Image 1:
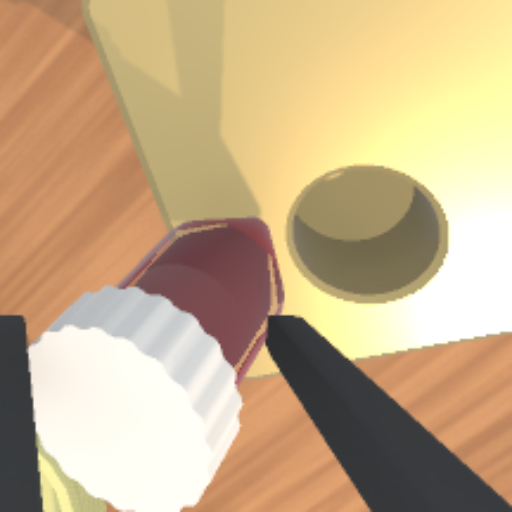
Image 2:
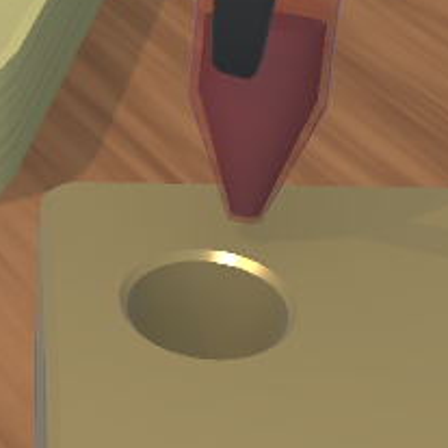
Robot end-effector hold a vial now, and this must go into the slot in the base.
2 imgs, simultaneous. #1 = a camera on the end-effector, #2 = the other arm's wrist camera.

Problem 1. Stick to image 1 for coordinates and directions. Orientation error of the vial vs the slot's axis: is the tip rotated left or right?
right

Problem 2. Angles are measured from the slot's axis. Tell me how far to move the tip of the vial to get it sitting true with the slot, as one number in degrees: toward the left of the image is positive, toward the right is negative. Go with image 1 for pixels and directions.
19°

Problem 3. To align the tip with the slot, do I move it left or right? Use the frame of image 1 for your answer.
right

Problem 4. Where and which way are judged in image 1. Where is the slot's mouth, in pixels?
(365, 235)

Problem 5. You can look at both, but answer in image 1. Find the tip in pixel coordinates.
(255, 230)

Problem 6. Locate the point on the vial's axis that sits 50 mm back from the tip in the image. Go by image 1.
(110, 420)

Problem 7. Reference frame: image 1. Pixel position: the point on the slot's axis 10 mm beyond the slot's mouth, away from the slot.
(374, 263)

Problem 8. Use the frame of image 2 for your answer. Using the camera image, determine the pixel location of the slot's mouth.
(207, 302)

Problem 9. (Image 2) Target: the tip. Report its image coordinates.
(244, 218)

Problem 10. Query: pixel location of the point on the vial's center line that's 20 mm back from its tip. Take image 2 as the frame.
(259, 78)

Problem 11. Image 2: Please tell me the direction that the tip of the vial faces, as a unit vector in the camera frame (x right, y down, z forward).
[-0.05, 0.96, 0.28]

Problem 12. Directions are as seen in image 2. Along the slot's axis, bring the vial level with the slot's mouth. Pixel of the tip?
(242, 236)

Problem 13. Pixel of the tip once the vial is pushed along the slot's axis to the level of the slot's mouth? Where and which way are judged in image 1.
(255, 223)

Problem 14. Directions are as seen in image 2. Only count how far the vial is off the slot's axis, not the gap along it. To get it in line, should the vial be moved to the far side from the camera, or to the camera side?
To the camera side, 16 mm.
